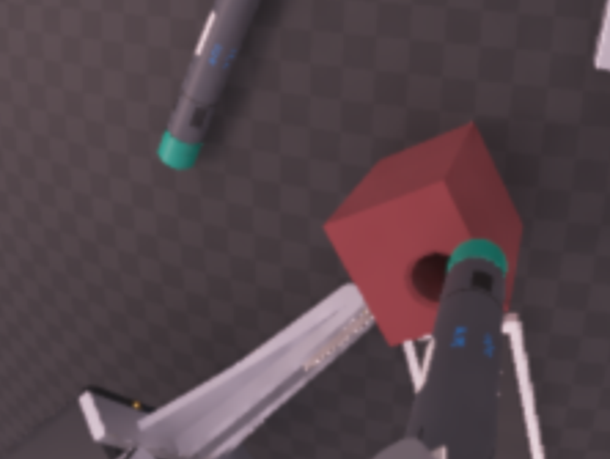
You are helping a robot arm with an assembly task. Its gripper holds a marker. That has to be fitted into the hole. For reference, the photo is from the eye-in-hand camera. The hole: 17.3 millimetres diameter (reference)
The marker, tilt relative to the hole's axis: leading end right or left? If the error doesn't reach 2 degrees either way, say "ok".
Left

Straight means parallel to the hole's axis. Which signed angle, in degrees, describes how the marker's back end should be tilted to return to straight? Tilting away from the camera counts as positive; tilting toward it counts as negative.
+4°

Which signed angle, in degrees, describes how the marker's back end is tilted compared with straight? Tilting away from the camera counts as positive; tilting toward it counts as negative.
-4°

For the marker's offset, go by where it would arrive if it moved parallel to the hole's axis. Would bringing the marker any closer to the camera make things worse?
Yes

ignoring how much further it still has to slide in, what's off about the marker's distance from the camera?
it's too close

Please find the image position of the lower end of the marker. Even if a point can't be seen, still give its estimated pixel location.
[478, 263]

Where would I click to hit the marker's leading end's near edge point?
[485, 241]

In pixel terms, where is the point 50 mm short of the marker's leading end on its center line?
[464, 356]

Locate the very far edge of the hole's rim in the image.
[430, 304]

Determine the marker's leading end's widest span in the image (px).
49 px

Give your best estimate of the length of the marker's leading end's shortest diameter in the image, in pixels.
44 px

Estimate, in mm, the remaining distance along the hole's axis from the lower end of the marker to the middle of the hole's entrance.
0.9 mm

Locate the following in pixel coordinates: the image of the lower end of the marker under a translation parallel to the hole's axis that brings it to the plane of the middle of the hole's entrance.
[478, 261]
